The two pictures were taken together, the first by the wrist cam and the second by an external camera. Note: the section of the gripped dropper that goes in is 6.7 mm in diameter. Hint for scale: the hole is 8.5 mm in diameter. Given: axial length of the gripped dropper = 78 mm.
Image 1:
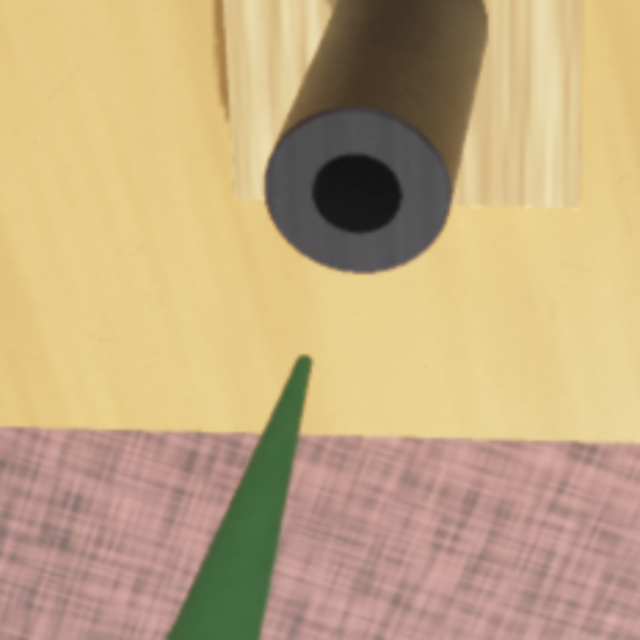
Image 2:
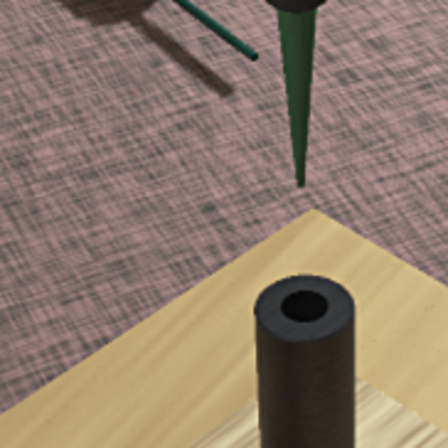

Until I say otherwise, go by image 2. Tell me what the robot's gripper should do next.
It's lined up and straight, so push it straight in.
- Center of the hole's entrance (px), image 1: (357, 193)
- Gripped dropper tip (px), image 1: (304, 361)
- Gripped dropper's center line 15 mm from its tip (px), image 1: (264, 485)
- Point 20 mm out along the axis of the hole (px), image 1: (318, 313)
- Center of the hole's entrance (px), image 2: (304, 306)
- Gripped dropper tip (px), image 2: (300, 185)
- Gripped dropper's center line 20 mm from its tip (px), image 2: (298, 87)
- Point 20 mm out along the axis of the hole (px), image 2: (302, 217)
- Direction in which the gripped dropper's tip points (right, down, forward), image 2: [-0.02, 0.80, 0.60]
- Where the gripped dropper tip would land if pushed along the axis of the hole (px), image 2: (303, 306)
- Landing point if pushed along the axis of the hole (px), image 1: (359, 192)
